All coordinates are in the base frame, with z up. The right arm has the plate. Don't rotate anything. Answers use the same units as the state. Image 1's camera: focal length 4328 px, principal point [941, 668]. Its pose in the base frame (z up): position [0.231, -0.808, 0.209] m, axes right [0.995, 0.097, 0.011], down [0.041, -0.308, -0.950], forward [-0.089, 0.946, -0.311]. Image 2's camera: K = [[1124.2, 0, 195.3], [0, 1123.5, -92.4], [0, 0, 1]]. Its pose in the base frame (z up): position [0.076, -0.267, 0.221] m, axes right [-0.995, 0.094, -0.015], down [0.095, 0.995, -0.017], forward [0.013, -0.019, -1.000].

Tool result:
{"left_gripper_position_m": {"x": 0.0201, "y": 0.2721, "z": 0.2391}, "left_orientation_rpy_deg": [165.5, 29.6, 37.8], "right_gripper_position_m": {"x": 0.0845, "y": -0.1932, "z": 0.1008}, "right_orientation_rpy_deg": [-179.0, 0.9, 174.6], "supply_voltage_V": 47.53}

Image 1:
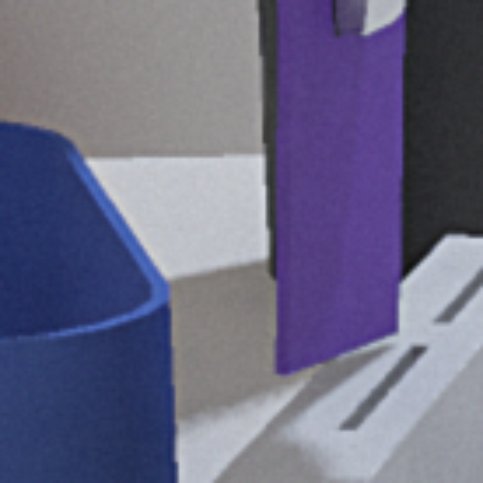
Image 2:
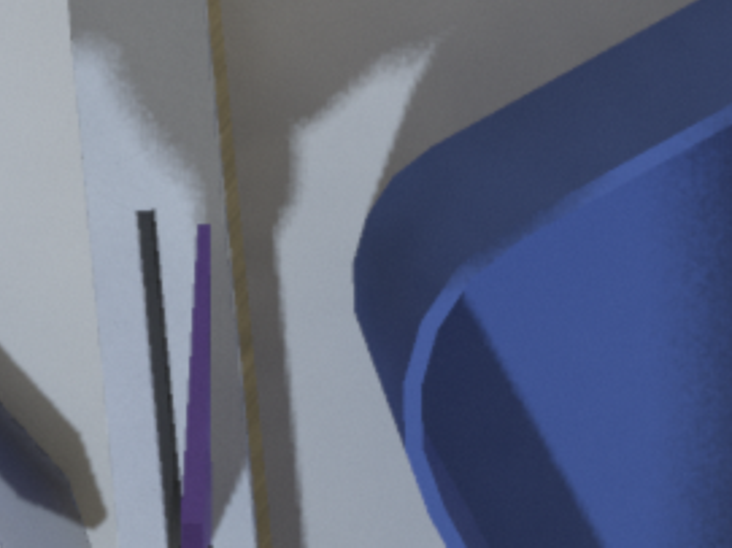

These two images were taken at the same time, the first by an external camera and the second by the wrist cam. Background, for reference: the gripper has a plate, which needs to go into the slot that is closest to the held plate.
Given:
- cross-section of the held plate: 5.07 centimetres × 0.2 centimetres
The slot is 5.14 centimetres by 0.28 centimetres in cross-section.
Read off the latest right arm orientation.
[-179.0, 0.9, 174.6]
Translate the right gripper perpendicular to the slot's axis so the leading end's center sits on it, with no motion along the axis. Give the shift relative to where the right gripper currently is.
{"x": 0.0066, "y": -0.0002, "z": 0.0000}
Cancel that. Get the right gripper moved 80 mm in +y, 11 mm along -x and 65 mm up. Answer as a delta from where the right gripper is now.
{"x": -0.0110, "y": 0.0800, "z": 0.0650}
